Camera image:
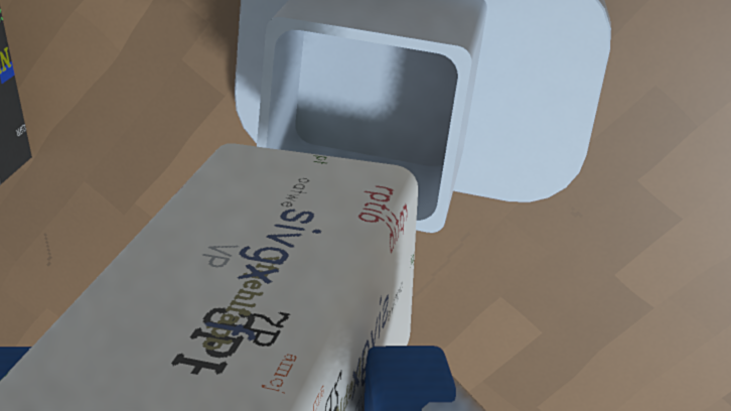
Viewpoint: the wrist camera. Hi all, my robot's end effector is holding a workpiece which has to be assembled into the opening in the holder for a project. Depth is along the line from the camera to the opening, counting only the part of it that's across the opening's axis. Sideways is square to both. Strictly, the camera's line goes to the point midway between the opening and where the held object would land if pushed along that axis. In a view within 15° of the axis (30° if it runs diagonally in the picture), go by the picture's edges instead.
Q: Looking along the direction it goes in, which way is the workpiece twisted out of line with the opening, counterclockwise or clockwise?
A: It's twisted 5° counterclockwise out of line.

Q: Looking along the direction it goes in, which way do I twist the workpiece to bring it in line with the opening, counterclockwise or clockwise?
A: Twist it 5° clockwise.

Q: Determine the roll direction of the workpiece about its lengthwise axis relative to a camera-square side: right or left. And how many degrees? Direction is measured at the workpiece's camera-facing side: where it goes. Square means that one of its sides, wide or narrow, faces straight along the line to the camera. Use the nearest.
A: left, 27 deg

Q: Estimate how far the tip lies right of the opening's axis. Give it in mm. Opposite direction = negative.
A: 2

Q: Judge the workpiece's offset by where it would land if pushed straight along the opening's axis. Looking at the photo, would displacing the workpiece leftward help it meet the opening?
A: Yes

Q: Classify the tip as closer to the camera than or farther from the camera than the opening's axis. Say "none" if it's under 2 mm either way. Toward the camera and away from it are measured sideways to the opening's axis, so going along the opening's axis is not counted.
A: farther

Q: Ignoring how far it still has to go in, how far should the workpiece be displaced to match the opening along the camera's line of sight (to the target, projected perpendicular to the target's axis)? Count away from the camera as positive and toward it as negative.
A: -4 mm
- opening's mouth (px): (356, 127)
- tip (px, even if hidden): (314, 244)
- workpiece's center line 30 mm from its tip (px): (233, 377)
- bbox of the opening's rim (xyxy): [262, 26, 461, 224]
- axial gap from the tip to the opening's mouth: 30 mm
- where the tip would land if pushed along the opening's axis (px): (357, 153)
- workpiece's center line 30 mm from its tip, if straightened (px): (249, 380)
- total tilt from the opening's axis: 3 deg
